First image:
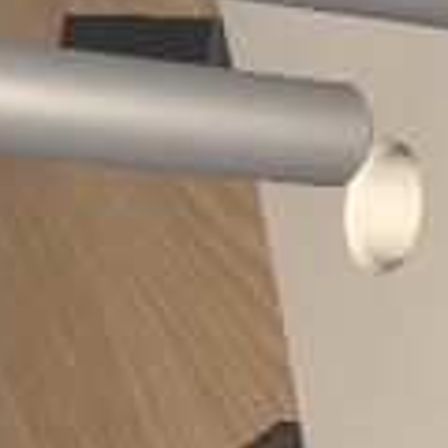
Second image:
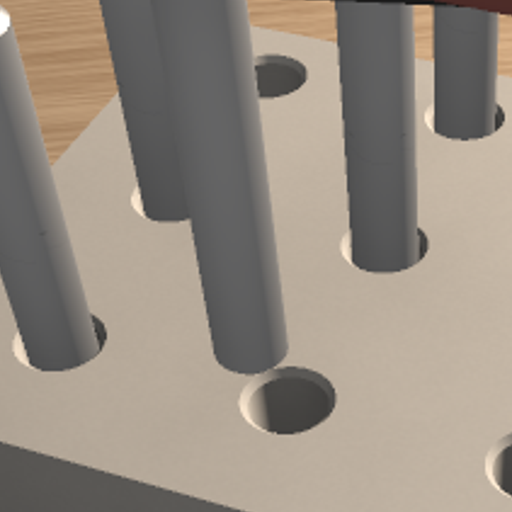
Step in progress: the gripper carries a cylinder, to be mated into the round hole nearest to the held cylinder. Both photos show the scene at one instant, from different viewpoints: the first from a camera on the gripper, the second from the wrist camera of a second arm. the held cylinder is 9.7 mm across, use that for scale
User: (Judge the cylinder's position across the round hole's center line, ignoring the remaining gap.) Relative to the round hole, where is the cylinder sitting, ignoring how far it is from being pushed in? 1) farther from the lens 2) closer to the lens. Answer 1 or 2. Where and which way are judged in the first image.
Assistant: 1
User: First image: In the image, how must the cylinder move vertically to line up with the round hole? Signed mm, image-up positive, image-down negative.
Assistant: -6.2 mm
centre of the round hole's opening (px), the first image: [382, 206]
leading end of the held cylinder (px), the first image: [348, 136]
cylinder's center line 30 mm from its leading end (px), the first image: [62, 104]
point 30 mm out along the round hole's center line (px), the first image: [100, 181]
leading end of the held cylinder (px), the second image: [252, 353]
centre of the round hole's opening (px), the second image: [287, 399]
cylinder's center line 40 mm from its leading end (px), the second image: [208, 64]
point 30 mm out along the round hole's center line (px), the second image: [262, 202]
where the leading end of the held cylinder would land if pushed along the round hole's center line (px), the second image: [255, 377]
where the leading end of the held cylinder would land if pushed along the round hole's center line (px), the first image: [382, 139]
